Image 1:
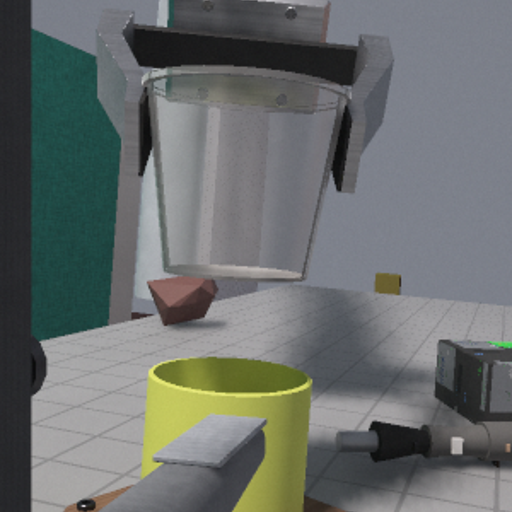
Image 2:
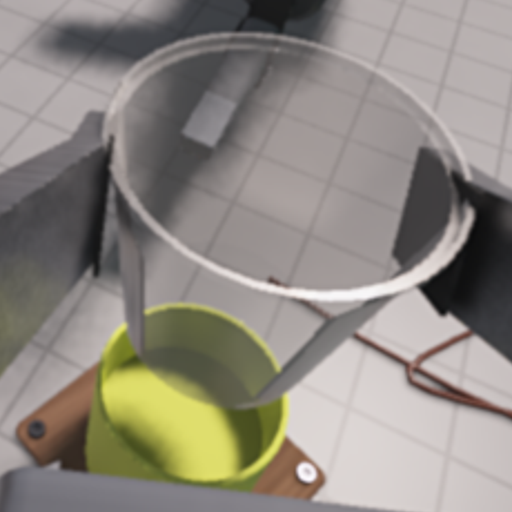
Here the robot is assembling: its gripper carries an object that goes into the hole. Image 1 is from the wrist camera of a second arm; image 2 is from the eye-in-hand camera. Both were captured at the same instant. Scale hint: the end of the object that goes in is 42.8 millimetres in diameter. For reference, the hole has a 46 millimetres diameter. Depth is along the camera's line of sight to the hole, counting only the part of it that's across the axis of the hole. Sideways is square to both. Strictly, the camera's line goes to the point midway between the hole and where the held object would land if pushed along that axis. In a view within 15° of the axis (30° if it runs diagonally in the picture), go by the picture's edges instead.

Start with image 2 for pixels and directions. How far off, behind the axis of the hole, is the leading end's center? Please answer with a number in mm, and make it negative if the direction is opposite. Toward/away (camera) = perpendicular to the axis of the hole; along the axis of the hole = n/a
2

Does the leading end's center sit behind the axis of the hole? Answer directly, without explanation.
Yes

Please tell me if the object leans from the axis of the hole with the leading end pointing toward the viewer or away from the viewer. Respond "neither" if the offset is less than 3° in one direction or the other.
neither

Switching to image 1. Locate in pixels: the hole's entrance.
[231, 373]

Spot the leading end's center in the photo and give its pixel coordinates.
[235, 274]

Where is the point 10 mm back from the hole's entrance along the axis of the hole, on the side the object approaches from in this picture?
[233, 340]

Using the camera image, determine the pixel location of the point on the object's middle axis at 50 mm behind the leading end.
[246, 106]

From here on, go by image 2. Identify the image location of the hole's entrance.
[192, 386]

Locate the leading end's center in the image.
[219, 316]

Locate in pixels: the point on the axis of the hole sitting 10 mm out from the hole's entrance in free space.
[199, 367]

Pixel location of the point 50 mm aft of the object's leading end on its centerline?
[276, 163]

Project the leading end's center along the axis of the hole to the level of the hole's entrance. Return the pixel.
[195, 379]

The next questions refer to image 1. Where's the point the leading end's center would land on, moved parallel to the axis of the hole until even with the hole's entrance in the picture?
[228, 375]

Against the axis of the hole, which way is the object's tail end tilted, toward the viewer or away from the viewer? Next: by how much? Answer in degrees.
0°
